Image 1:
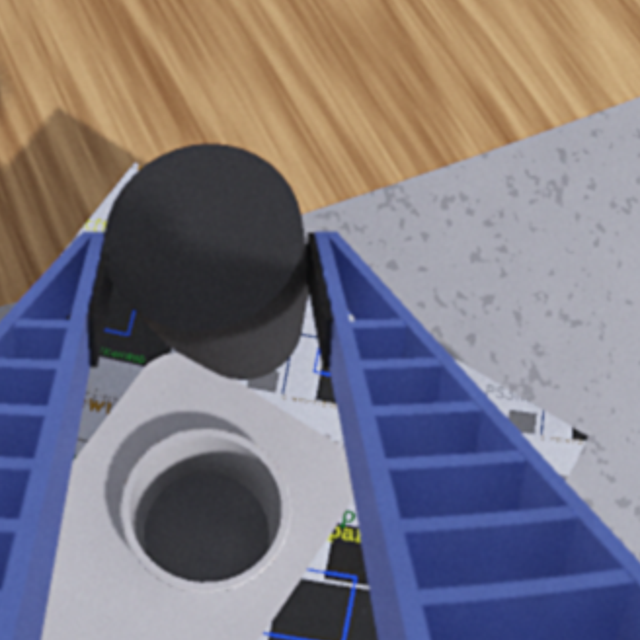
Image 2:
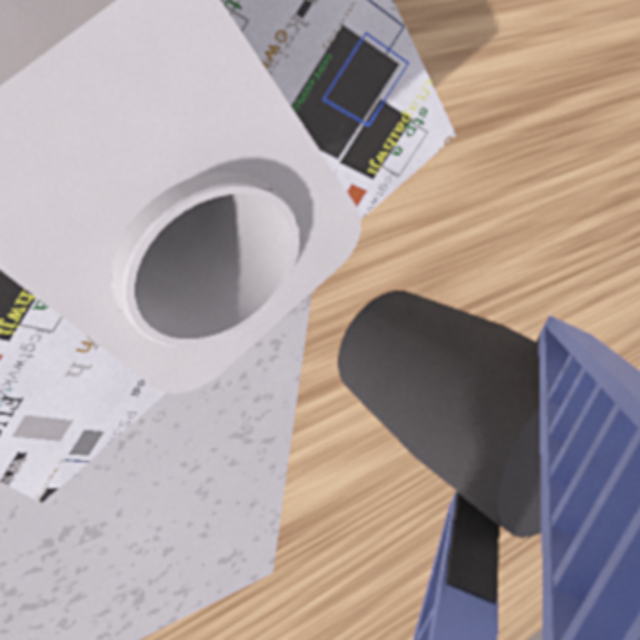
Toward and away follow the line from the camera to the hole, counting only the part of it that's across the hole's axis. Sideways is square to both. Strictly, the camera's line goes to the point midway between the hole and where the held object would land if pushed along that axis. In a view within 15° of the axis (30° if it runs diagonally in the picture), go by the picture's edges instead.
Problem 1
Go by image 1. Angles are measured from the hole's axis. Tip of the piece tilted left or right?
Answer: Right

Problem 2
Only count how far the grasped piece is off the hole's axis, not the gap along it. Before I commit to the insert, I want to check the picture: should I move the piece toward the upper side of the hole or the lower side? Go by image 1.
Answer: Move it toward the lower side in the picture.

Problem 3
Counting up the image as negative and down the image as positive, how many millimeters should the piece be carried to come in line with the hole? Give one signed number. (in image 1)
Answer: +33.0 mm

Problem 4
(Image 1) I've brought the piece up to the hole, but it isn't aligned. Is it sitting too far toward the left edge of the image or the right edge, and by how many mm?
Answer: The right edge, 7.1 mm

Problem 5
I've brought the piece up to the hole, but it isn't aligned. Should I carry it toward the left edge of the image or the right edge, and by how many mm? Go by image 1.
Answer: The left edge, 7.1 mm

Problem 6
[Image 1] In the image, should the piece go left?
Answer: Yes
